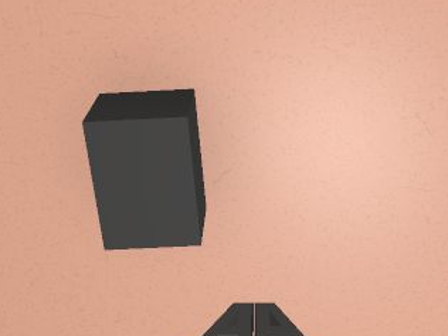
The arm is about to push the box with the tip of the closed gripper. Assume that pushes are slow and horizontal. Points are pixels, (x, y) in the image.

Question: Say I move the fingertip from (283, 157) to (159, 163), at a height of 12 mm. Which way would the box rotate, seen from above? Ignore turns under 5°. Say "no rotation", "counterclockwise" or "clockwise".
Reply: no rotation
